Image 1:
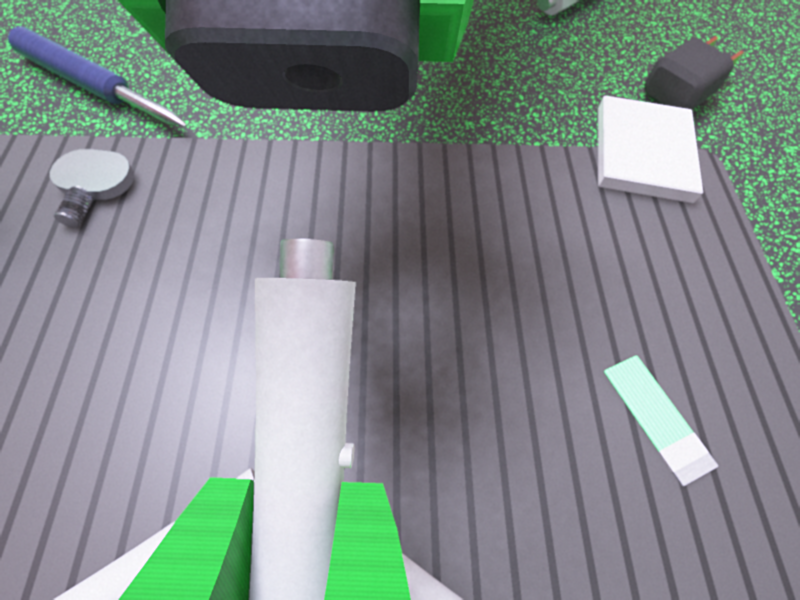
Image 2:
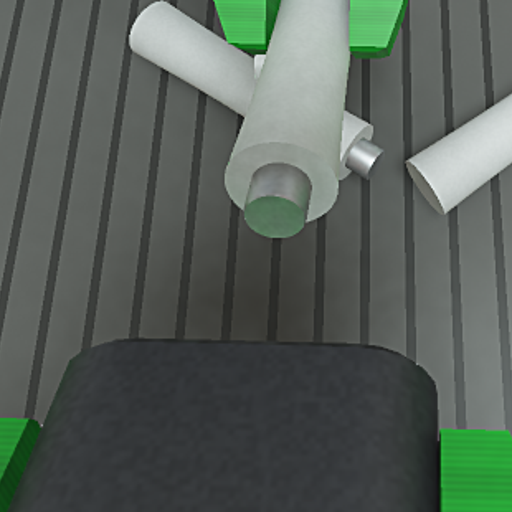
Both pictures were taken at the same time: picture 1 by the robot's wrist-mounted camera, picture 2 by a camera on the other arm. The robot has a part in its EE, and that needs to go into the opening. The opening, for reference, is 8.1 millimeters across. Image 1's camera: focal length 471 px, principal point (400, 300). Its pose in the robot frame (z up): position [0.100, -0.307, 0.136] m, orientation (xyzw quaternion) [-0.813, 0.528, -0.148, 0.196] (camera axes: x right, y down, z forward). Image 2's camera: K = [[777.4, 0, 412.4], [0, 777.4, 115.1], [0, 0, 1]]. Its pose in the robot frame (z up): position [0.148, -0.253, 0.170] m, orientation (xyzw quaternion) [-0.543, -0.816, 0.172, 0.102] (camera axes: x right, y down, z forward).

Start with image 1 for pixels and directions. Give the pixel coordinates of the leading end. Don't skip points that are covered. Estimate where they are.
(307, 242)
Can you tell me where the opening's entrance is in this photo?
(312, 79)
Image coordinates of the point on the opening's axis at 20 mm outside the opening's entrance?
(308, 216)
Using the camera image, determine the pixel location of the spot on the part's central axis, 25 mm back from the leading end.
(302, 413)
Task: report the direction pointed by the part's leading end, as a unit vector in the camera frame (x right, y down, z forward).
[0.03, -1.00, 0.00]
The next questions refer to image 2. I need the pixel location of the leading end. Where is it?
(274, 217)
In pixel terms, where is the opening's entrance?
(236, 396)
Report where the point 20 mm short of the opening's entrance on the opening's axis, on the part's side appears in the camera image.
(269, 240)
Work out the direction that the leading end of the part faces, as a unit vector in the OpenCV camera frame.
[-0.02, 0.62, -0.78]
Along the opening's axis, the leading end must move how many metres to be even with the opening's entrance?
0.0238 m
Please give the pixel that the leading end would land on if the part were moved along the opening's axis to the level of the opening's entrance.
(236, 396)
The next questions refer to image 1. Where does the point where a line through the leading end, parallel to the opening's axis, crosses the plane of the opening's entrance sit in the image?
(312, 79)
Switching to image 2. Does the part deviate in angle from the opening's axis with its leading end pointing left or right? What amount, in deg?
0.1 deg left
